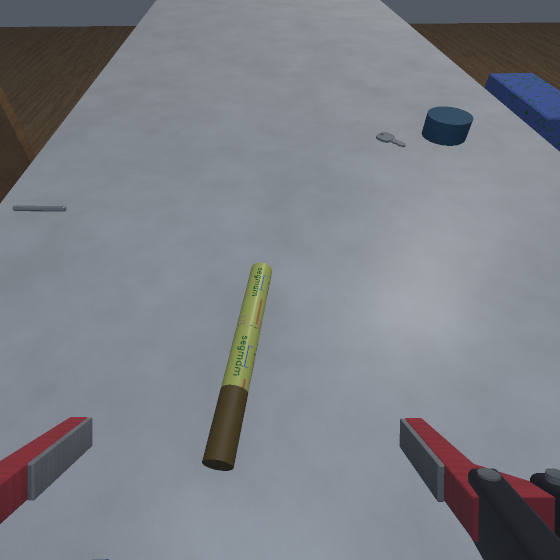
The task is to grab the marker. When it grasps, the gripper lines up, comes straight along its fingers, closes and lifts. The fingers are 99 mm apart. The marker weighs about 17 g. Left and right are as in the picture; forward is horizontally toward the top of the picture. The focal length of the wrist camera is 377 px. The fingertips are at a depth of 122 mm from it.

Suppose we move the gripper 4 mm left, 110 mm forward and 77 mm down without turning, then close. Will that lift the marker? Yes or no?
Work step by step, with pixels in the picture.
Open fingertips: (183, 313) and (330, 314)
Their height above the table: 10 mm
Way in: clear.
The fingers overlap it by 13 mm from their tips.
Width at the pads: 16 mm
Once gripped, the pads press on it about 15° from head-on.
Weight: about 17 g
Center of mass: (244, 348)
The pads can hold that.
Answer: Yes

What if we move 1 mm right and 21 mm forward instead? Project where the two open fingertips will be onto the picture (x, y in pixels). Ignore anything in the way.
(115, 373) and (390, 375)

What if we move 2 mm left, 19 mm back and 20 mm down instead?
(89, 514) and (393, 514)

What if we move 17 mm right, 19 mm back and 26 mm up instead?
(99, 467) and (513, 468)
